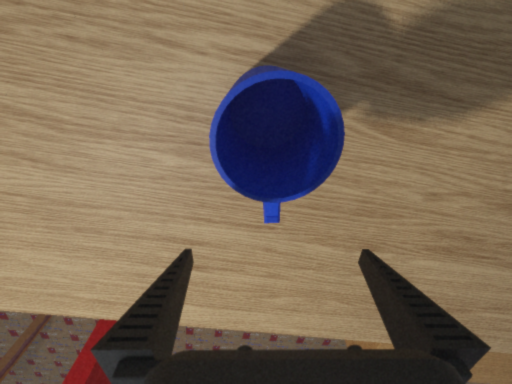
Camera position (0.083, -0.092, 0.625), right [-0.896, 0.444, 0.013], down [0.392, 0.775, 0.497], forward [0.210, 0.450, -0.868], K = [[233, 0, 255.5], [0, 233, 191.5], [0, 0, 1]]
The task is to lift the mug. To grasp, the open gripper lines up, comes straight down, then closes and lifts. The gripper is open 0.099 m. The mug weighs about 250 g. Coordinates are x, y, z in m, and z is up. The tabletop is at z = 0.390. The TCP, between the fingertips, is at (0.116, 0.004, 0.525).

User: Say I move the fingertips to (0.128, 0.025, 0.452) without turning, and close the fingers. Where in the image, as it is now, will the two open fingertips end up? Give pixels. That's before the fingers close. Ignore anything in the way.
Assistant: (211, 216) and (320, 217)

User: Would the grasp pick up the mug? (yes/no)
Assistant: no

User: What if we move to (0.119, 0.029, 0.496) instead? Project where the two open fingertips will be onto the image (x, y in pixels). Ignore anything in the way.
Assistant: (216, 250) and (348, 251)

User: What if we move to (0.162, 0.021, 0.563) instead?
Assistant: (119, 359) and (309, 358)
